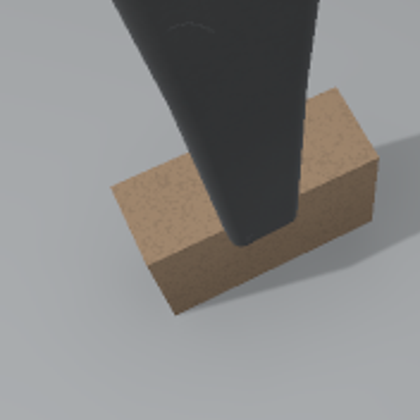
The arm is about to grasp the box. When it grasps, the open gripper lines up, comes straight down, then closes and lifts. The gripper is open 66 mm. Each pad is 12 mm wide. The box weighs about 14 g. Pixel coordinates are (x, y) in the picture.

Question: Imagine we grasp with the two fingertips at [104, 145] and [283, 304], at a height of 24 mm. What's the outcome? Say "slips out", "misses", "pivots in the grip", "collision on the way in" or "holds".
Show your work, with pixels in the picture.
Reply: Way in: clear.
The fingers overlap it by 16 mm from their tips.
Width at the pads: 27 mm
Once gripped, the pads press on it about 10° from head-on.
Weight: about 14 g
Center of mass: [252, 205], 16 mm horizontally from the middle of where it's gripped
The pads can hold that.
Answer: holds
